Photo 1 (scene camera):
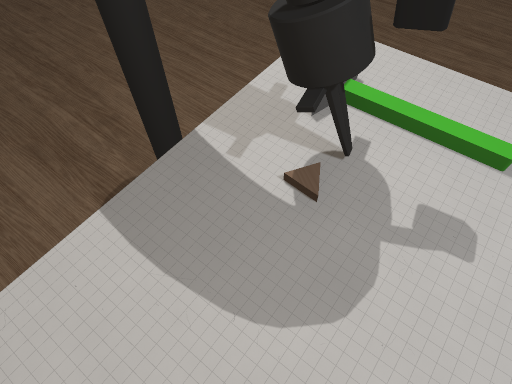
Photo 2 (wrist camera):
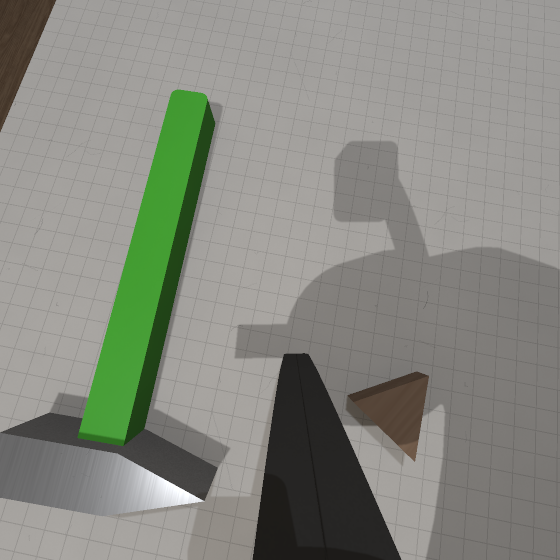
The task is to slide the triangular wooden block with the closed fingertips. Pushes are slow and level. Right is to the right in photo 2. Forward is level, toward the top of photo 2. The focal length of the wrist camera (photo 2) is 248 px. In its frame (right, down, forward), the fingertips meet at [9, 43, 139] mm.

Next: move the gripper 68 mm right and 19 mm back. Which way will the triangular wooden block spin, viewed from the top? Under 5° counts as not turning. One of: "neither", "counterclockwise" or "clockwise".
clockwise
